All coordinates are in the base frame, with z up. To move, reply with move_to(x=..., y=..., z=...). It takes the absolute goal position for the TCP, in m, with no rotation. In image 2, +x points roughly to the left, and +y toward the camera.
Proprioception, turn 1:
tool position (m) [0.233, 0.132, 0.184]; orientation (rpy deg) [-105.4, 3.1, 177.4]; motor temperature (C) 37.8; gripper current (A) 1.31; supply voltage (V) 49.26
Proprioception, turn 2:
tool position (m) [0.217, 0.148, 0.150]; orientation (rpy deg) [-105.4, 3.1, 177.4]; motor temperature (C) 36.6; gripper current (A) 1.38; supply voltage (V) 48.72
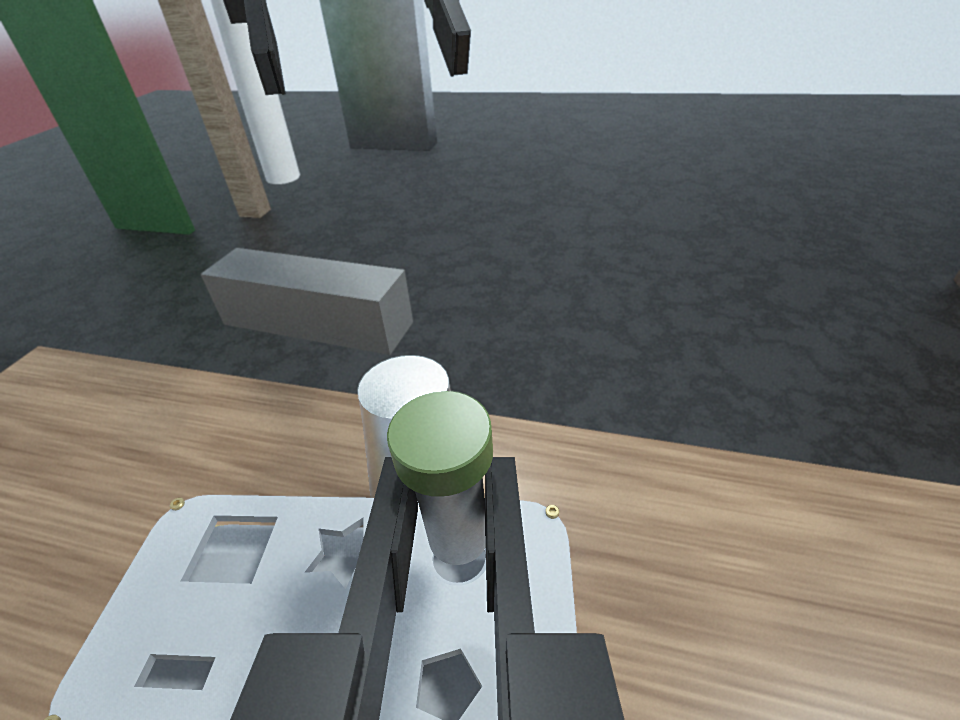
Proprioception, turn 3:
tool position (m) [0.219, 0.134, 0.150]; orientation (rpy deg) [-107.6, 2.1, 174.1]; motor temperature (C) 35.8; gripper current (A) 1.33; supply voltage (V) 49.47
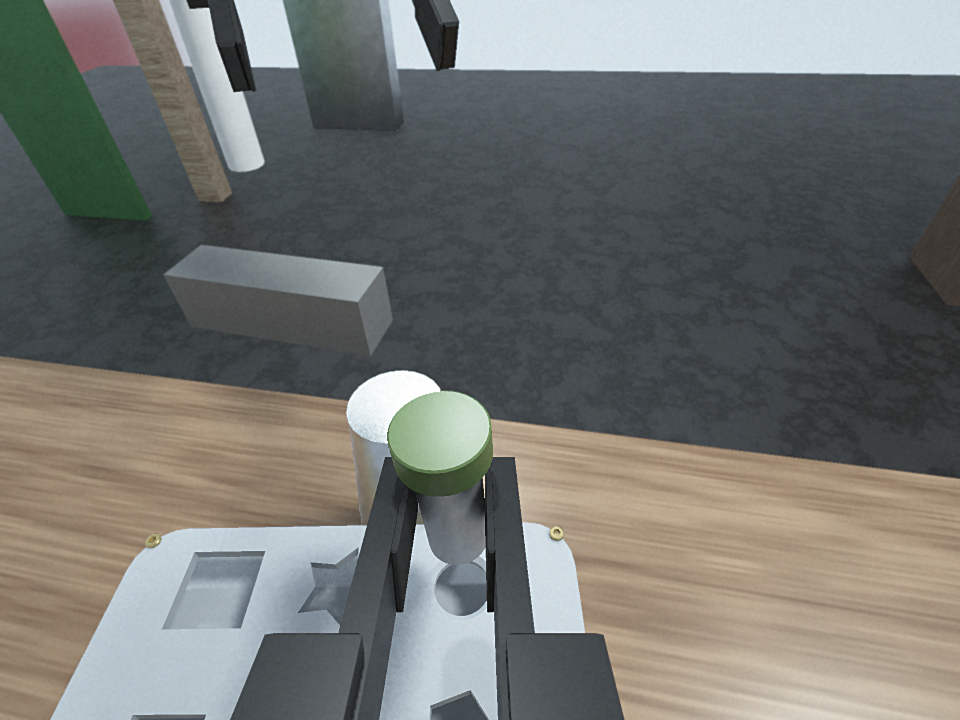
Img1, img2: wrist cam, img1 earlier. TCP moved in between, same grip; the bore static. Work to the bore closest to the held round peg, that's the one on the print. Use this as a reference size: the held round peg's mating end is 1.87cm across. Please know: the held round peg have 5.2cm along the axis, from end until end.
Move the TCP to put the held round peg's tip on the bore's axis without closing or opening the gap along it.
move_to(x=0.220, y=0.134, z=0.150)
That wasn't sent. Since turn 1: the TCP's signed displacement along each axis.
[-0.014, 0.002, -0.034]
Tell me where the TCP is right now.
[0.219, 0.134, 0.150]
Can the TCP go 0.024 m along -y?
move_to(x=0.219, y=0.110, z=0.150)
